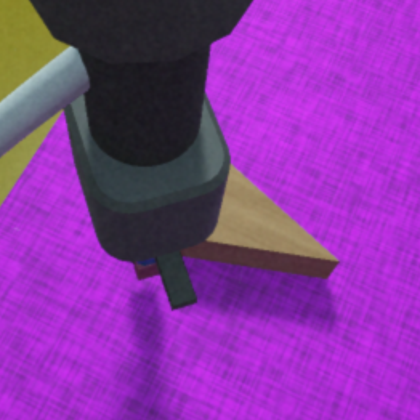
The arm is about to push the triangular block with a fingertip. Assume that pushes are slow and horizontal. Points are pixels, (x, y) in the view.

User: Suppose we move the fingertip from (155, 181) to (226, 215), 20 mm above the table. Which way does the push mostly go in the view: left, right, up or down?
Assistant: right

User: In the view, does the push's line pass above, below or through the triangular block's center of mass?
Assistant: Through it

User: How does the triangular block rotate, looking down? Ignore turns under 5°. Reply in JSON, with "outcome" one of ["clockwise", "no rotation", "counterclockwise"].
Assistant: {"outcome": "no rotation"}
